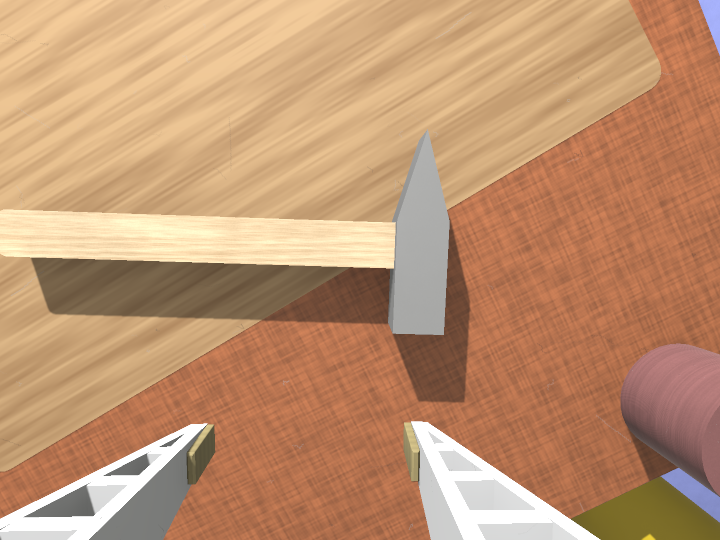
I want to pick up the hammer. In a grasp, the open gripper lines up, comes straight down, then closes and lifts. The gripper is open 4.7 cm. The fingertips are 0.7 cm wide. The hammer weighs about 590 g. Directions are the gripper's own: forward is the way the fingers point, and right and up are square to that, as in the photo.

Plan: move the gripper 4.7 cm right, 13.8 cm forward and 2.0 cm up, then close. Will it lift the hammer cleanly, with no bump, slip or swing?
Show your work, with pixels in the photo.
Open fingertips: (373, 286) and (455, 286)
Their height above the table: 1.2 cm
Way in: clear.
The fingers overlap it by 1.6 cm from their tips.
Width at the pads: 2.7 cm
Once gripped, the pads press on it head-on.
Weight: about 590 g
Center of mass: (393, 251), 2.4 cm horizontally from the middle of where it's gripped
The pads can hold that.
Answer: Yes
